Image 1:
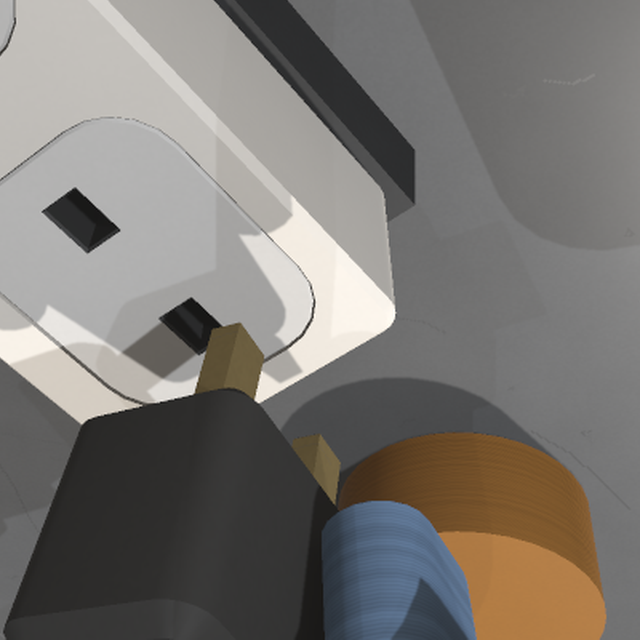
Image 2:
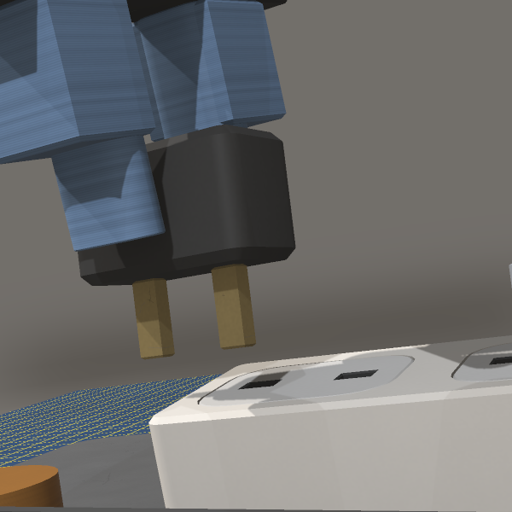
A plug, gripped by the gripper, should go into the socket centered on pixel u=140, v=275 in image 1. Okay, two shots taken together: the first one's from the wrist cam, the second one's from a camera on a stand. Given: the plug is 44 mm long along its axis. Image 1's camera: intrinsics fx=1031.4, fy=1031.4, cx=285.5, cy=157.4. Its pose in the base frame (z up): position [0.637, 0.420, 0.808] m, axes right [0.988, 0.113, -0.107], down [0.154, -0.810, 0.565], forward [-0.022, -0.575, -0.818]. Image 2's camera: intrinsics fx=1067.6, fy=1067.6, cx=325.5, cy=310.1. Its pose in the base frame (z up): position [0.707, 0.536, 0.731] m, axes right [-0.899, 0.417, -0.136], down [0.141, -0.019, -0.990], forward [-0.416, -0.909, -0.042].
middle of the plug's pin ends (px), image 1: (280, 395)
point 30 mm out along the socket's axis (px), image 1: (98, 447)
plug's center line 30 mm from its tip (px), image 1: (235, 616)
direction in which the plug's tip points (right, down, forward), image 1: [0.15, -0.60, 0.78]
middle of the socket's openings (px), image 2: (307, 379)
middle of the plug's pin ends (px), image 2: (197, 353)
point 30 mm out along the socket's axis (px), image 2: (282, 241)
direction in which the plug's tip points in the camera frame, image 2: [0.12, 0.99, -0.03]
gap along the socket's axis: 9.7 mm
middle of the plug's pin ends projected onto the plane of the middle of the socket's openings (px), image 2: (205, 396)
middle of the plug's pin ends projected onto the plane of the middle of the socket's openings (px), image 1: (282, 345)

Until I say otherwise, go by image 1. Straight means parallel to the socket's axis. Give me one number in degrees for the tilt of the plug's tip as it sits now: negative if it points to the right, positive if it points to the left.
-6°

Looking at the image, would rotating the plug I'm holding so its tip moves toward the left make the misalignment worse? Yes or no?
No

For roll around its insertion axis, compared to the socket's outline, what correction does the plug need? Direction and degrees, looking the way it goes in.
Counterclockwise 12°

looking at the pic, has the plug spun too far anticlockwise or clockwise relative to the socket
clockwise

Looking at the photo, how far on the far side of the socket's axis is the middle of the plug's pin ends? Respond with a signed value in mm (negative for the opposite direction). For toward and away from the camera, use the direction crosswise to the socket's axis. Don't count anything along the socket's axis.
8.9

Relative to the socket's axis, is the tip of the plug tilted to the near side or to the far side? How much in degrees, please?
near side, 8 degrees

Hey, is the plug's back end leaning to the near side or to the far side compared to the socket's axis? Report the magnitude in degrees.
far side, 8 degrees
